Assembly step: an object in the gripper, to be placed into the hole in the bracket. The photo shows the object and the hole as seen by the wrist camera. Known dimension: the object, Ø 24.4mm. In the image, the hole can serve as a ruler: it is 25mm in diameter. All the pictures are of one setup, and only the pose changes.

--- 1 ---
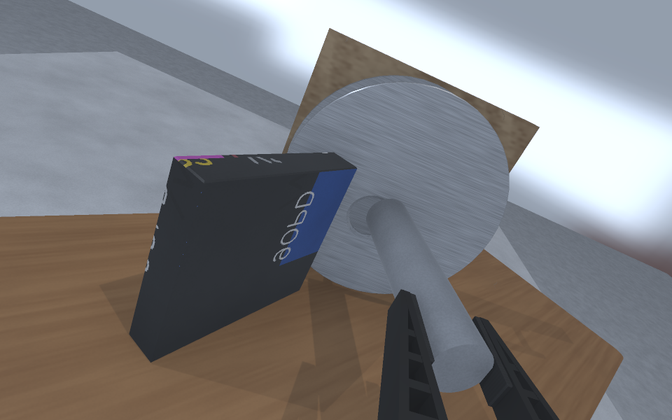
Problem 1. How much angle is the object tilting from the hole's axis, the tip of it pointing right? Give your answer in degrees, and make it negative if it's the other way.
-6
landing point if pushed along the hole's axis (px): [386, 215]
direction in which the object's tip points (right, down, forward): [-0.12, -0.48, 0.87]

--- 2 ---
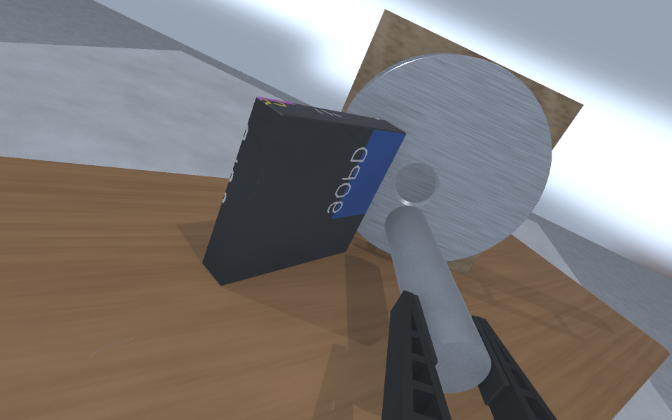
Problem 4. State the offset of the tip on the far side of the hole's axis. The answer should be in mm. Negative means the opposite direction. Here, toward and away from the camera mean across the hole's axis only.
13
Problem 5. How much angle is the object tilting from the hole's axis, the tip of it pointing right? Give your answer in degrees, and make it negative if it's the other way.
-5
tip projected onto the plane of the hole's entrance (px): [402, 207]
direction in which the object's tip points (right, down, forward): [0.00, -0.44, 0.90]
